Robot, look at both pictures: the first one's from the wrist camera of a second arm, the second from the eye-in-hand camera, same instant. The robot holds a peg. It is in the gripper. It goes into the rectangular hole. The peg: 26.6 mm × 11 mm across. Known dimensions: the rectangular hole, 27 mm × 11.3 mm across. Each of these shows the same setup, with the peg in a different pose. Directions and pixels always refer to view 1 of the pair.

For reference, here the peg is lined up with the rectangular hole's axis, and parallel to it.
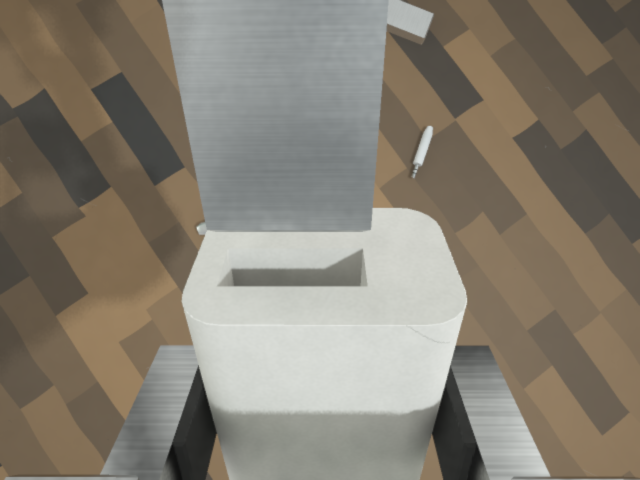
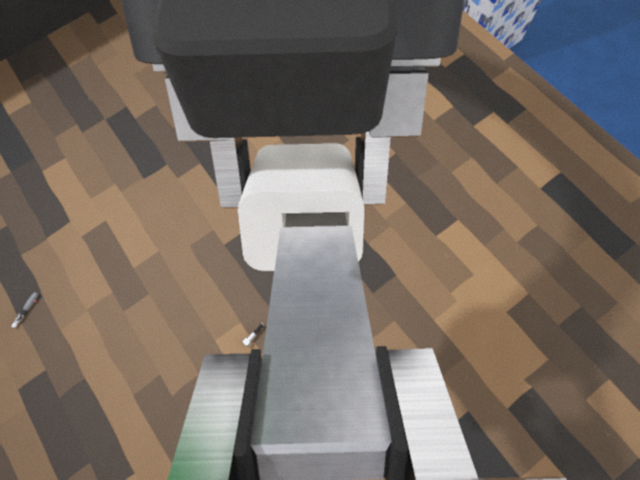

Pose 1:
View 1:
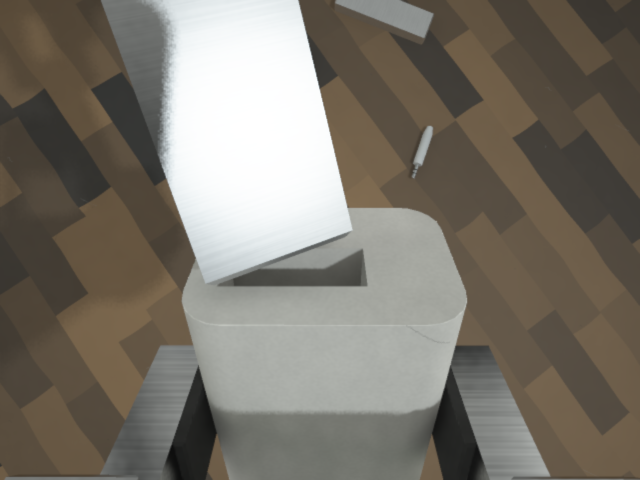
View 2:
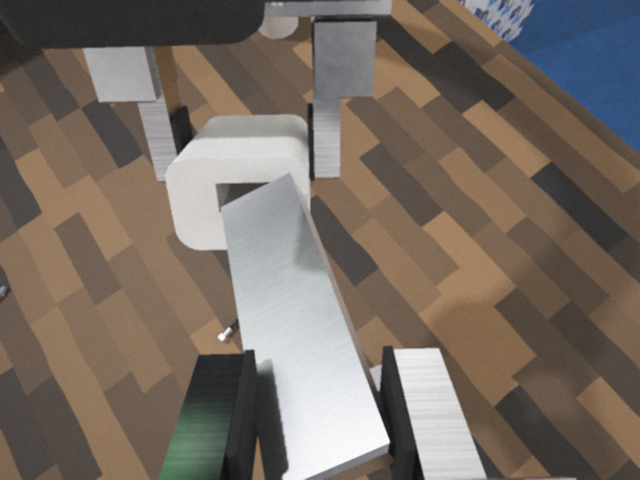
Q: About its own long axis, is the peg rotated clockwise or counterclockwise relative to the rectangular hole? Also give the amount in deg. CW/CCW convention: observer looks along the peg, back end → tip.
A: counterclockwise, 23°

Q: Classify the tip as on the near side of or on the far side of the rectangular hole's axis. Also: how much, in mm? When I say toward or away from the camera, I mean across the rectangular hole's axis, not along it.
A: near side, 1 mm

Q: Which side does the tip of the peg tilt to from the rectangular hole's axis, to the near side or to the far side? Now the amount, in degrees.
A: near side, 18°

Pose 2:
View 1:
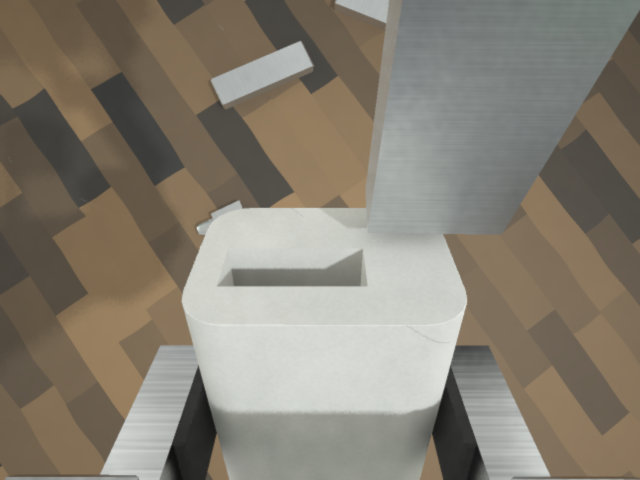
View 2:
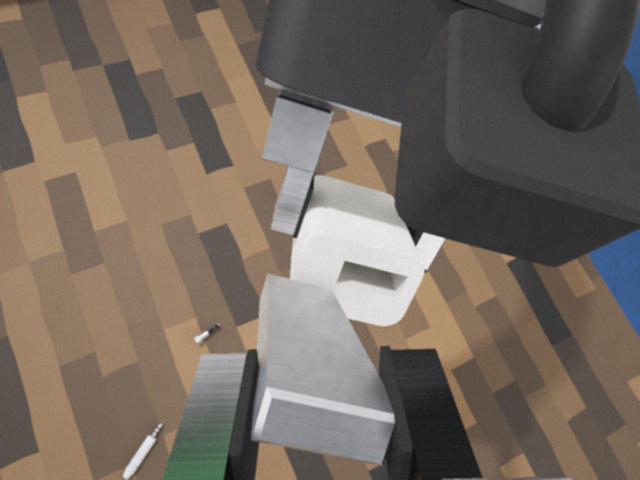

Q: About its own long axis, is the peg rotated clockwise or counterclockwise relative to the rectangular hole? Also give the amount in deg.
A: clockwise, 1°

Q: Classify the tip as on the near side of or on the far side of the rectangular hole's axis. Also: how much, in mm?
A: far side, 16 mm

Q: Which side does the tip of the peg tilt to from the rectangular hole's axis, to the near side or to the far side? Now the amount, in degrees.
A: far side, 20°
